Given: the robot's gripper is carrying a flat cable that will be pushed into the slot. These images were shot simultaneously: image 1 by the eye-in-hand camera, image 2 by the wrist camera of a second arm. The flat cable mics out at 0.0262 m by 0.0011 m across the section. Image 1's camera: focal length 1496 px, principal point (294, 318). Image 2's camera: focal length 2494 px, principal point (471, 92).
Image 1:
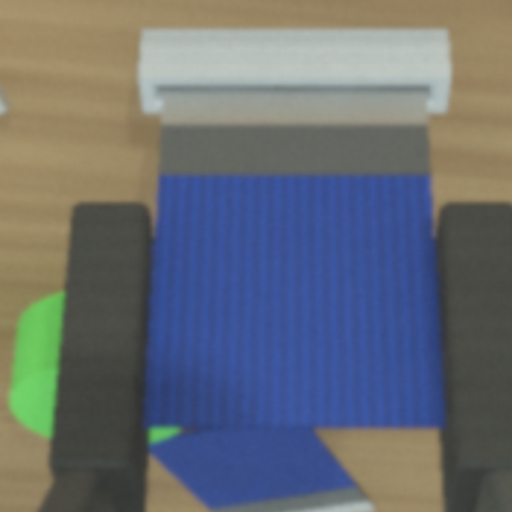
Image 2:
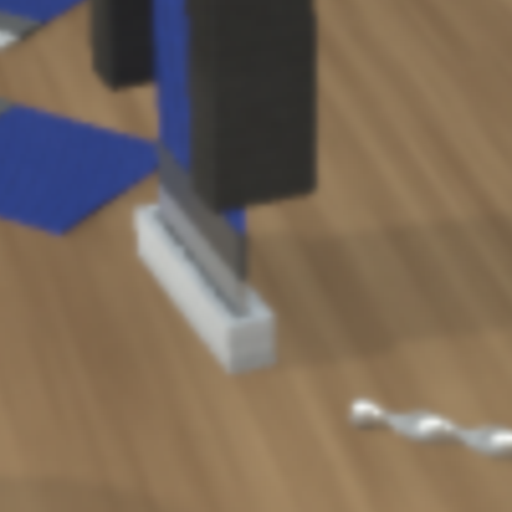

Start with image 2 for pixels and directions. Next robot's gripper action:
It's lined up and straight, so slide it straight in.
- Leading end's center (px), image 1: (294, 96)
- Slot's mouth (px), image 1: (294, 95)
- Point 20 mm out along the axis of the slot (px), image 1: (294, 263)
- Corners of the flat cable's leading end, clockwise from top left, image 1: (163, 92), (426, 92), (425, 99), (163, 99)
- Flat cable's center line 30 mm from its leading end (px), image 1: (294, 358)
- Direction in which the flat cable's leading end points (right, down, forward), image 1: [0.00, -0.86, 0.51]
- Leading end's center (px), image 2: (202, 259)
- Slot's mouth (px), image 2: (202, 260)
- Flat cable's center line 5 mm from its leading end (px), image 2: (201, 221)
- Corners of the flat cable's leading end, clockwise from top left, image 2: (159, 211), (168, 210), (248, 310), (239, 312)
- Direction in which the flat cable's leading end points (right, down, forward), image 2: [-0.02, 0.90, 0.43]
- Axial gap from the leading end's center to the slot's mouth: 0.1 mm
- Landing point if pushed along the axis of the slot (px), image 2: (202, 260)
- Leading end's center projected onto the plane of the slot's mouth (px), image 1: (294, 95)
